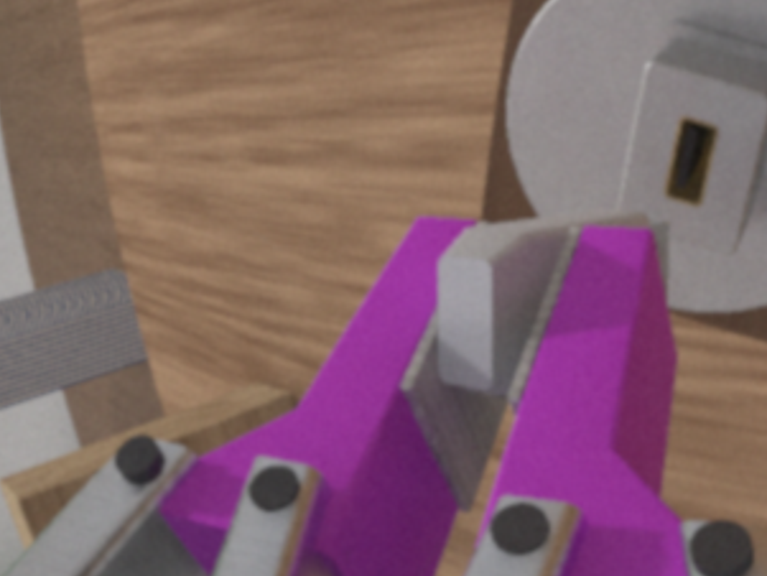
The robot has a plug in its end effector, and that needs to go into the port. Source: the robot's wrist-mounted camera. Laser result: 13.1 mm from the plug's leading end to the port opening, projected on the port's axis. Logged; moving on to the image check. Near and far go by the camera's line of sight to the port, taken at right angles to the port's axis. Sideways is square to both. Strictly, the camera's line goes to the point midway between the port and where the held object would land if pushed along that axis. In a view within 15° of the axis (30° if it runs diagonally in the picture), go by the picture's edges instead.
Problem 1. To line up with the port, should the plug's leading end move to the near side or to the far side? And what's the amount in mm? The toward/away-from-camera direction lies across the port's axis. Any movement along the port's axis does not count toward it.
9.8 mm to the near side
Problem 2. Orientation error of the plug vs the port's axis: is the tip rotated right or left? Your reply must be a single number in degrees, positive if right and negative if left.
14
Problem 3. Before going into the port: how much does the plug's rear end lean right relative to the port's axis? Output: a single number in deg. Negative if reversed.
-14
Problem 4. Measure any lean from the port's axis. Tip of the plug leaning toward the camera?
No
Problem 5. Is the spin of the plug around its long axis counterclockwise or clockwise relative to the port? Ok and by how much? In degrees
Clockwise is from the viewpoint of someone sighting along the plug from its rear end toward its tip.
15 degrees counterclockwise
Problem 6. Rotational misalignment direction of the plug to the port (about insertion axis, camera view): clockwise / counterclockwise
counterclockwise
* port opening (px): (690, 162)
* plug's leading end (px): (653, 264)
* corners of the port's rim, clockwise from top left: (682, 117), (716, 128), (699, 205), (665, 195)
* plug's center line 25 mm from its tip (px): (579, 287)
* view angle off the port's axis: 27 degrees
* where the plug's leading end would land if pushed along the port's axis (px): (677, 222)
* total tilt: 22 degrees
